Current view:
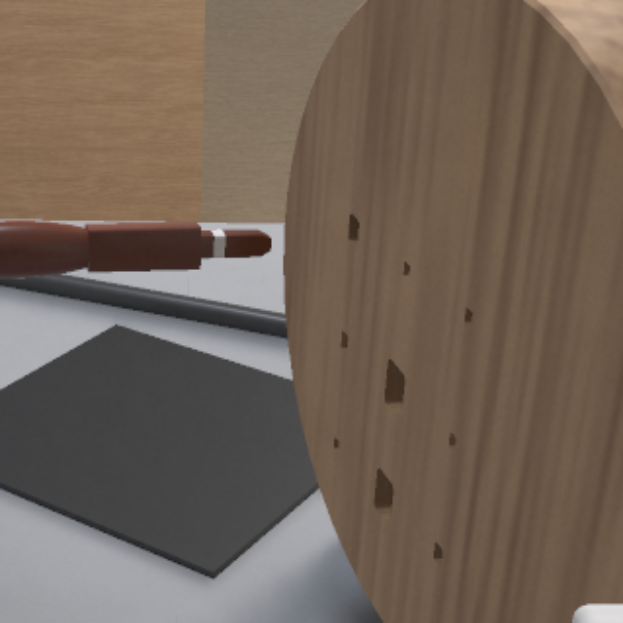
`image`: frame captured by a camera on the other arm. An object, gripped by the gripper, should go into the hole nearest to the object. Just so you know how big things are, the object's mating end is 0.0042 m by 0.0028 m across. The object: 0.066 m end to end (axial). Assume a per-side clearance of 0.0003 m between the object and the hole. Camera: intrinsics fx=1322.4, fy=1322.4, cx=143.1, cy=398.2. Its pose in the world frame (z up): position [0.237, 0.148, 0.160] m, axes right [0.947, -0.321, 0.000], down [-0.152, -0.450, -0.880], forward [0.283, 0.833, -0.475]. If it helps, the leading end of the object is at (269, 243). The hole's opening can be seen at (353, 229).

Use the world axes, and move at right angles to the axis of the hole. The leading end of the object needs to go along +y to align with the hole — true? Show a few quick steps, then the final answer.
Move down in the image ≈ -0.5 mm, along [0.00, -0.40, -0.92]
Move farther from the camera ≈ 3.7 mm, along [0.00, 0.92, -0.40]
y: -0.5 × -0.4 + 3.7 × 0.92 = 3.6 mm
=> Yes
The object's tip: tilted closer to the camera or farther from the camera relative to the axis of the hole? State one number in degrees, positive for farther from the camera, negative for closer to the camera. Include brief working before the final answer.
If it were straight, the object would be seen about 67° from end-on
It's seen about 75° from end-on
Its rear end leans 75 - 67 = 8° farther from the camera, so its tip points closer to the camera
=> -8
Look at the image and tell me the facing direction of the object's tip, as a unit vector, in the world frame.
[0.99, -0.17, -0.04]
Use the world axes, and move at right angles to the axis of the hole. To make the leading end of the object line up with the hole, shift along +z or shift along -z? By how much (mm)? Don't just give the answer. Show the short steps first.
Move down in the image ≈ -0.5 mm, along [0.00, -0.40, -0.92]
Move farther from the camera ≈ 3.7 mm, along [0.00, 0.92, -0.40]
z: -0.5 × -0.92 + 3.7 × -0.4 = -1.0 mm
=> 1.0 mm -z
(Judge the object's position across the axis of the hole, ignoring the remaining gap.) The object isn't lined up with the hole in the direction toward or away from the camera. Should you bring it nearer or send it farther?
Farther
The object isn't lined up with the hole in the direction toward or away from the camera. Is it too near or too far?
Too near
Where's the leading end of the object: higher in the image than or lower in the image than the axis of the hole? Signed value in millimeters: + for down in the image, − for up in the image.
+0.5
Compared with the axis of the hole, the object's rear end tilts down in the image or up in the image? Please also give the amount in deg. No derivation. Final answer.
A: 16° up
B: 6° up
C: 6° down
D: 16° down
B
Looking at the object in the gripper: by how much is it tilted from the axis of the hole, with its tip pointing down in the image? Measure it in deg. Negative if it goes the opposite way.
+6
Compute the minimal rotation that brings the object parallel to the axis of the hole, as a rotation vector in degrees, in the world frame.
[0, -2, 10]
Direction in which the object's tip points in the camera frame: [0.99, -0.04, 0.16]
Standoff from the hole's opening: 16.3 mm
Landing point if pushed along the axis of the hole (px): (364, 231)
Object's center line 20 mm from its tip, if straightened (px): (148, 259)
